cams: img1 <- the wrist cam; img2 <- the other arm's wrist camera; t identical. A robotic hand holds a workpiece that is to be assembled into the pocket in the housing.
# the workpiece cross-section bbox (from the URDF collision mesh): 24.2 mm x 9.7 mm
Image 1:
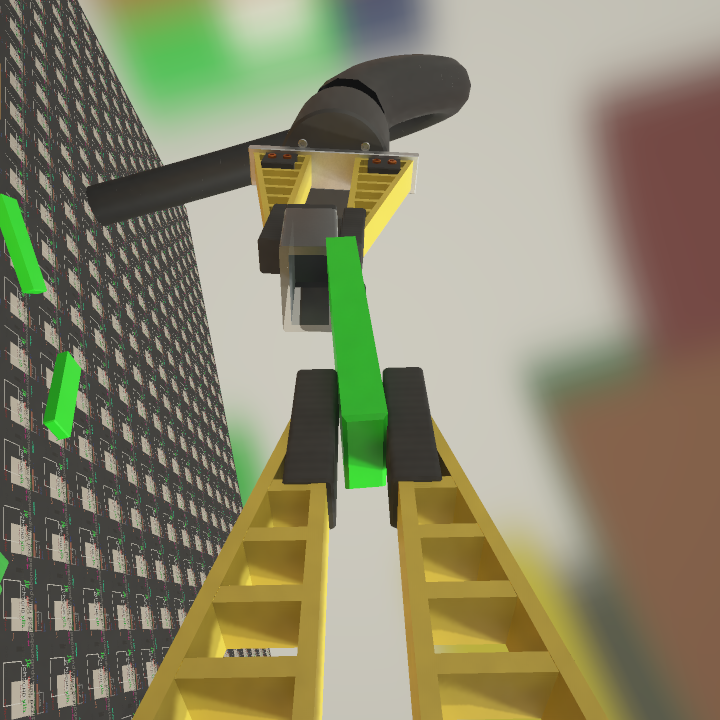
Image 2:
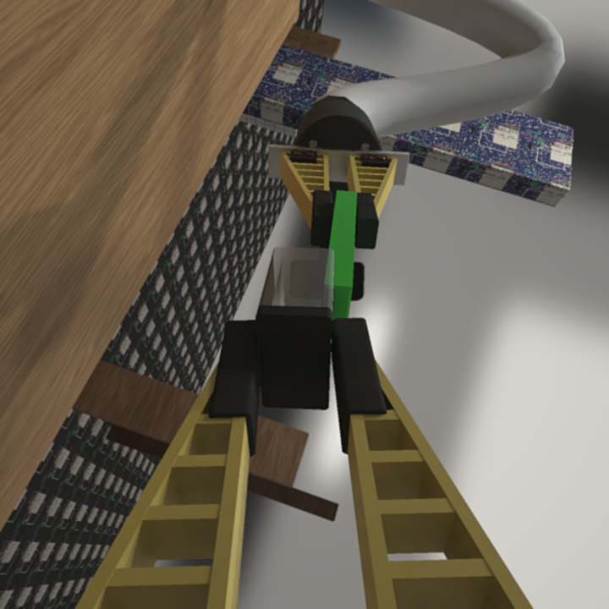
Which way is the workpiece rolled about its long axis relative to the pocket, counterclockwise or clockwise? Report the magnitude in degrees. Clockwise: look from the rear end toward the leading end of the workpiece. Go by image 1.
counterclockwise, 3°
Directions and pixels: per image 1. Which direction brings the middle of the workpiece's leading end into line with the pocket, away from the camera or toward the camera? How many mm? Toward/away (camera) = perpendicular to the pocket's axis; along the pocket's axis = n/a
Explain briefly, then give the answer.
Leading end at (341, 268), pocket at (309, 291)
Gap along the axis ≈ 0.7 mm
Pushed straight in, it lands at (341, 267)
Its miss has a component of 24.7 px toward the camera
Scale that way ≈ 2.55 px/mm
Offset = 24.7 / 2.55 = 9.7 mm
Final answer: away, 9.7 mm
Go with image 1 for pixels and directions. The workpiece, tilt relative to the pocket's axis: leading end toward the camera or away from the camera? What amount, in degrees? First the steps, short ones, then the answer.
Leading end at (341, 268)
50 mm back along its center line: (353, 358)
If it were straight, that would be at (345, 354)
The difference has a component of 4.6 px away from the camera
At about 2.97 px/mm, that's 4.6 / 2.97 = 1.5 mm
Its rear end leans asin(1.5 / 50) = 2° that way, so its leading end points toward the camera
Final answer: toward, 2°
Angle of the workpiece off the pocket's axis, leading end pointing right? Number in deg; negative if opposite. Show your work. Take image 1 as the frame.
Leading end at (341, 268)
50 mm back along its center line: (353, 358)
If it were straight, that would be at (345, 354)
The difference has a component of 7.6 px right
At about 3.68 px/mm, that's 7.6 / 3.68 = 2.1 mm
Its rear end leans asin(2.1 / 50) = 2° that way, so its leading end points left
Final answer: -2
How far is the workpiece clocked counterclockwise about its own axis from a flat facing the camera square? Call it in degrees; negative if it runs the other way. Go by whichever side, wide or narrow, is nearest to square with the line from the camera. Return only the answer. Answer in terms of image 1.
-4
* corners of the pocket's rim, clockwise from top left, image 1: (288, 254), (329, 255), (328, 325), (291, 324)
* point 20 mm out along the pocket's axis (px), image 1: (308, 322)
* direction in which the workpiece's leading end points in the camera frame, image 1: [-0.08, -0.62, 0.78]
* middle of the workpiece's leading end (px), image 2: (335, 315)
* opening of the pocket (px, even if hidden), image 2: (303, 292)
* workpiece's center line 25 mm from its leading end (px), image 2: (338, 277)
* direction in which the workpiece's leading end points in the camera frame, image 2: [-0.11, 0.58, -0.80]
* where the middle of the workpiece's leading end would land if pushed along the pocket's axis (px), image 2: (335, 316)
